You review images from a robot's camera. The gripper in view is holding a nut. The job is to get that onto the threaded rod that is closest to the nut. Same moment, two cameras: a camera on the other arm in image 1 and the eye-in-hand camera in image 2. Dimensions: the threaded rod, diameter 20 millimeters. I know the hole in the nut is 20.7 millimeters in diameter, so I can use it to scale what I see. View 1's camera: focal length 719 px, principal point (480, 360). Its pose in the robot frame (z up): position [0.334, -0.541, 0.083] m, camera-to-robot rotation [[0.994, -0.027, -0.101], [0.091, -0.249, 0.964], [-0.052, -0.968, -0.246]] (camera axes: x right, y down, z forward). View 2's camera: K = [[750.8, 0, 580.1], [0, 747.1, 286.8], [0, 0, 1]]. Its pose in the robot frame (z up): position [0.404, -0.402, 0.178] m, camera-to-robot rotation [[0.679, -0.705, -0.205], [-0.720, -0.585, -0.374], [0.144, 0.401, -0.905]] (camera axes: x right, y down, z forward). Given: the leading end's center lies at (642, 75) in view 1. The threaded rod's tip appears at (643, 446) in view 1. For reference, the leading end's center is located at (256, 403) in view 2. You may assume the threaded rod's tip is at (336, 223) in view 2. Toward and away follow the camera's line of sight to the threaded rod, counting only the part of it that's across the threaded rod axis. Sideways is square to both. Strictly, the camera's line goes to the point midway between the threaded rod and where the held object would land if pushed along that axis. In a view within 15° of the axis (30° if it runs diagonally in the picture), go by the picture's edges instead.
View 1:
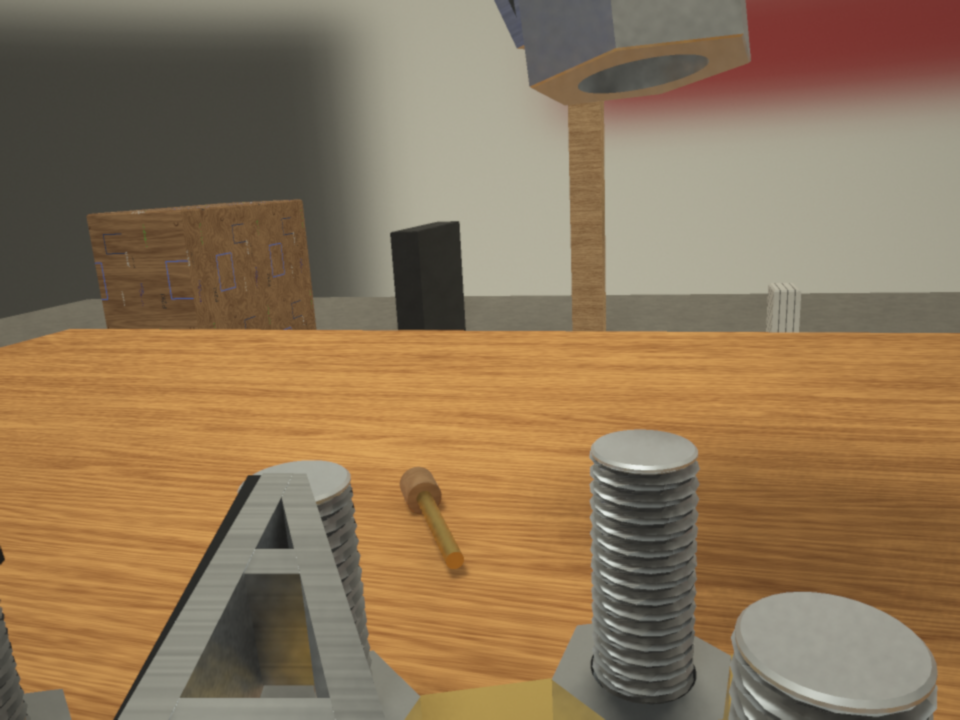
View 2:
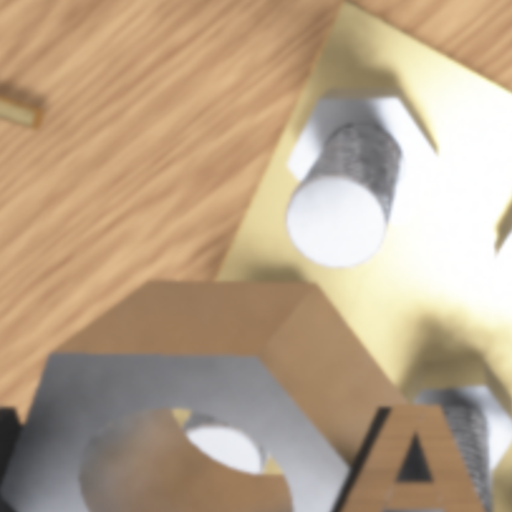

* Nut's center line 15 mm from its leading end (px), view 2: (196, 484)
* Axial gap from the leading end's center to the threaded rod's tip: 63.9 mm
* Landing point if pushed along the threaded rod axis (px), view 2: (337, 227)
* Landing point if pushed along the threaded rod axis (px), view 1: (640, 447)
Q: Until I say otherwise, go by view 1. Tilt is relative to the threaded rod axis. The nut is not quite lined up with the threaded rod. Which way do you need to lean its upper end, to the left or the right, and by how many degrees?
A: To the right, 6°
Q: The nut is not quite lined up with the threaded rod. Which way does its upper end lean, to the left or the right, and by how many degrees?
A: To the left, 6°
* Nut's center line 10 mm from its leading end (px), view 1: (635, 10)
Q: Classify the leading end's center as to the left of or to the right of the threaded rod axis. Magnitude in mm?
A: Left, 0.5 mm
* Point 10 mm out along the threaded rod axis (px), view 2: (328, 241)
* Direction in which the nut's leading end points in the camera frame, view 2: [0.01, -0.40, 0.92]
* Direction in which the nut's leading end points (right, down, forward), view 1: [0.14, 0.98, 0.12]
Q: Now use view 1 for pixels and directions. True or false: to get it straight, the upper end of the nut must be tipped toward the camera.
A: True
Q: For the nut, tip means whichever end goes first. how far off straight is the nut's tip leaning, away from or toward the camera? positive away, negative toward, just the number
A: -6°
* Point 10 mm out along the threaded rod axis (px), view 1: (643, 394)
